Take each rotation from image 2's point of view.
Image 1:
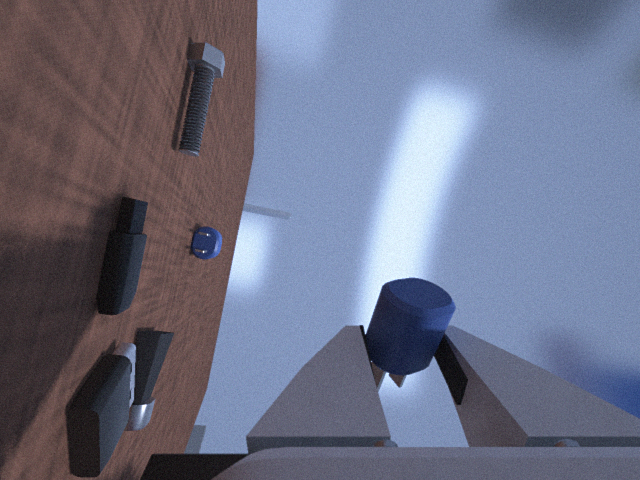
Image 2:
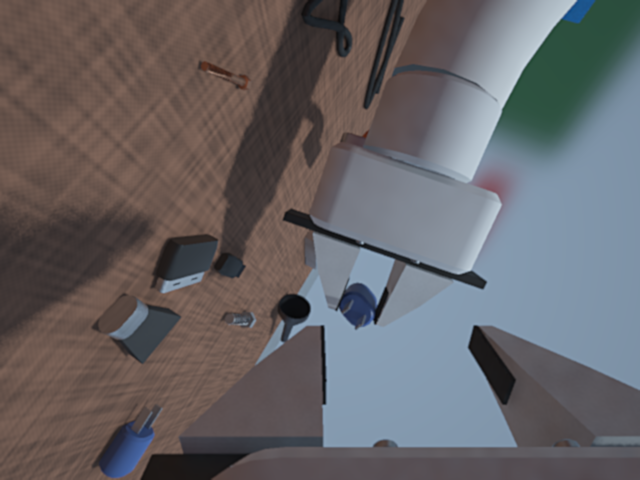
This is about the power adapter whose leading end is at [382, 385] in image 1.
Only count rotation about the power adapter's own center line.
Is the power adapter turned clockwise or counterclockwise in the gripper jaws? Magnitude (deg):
28.7 degrees clockwise
